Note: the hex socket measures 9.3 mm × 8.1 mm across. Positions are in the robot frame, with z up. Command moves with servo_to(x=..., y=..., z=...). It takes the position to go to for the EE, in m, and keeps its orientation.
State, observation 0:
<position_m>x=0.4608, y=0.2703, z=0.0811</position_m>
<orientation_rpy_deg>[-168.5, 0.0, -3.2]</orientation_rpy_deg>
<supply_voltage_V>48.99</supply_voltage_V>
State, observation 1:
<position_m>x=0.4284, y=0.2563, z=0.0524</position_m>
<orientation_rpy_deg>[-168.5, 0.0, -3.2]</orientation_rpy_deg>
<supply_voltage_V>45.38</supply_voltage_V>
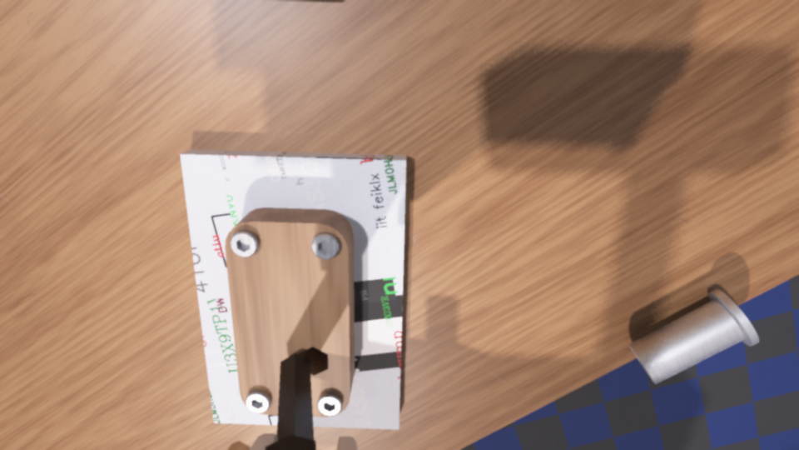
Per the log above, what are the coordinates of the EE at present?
x=0.4284, y=0.2563, z=0.0524

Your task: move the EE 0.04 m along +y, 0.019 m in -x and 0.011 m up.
servo_to(x=0.4094, y=0.2963, z=0.0634)
